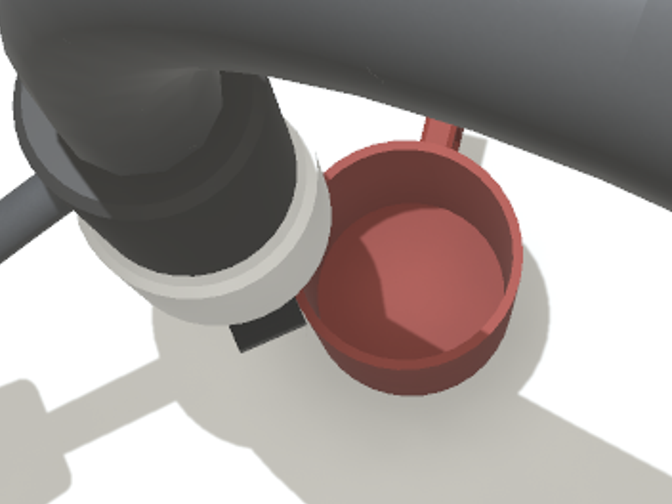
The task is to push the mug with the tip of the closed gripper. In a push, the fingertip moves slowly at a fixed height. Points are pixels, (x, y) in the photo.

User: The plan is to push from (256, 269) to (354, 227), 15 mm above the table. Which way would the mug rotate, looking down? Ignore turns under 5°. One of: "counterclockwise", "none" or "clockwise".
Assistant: clockwise
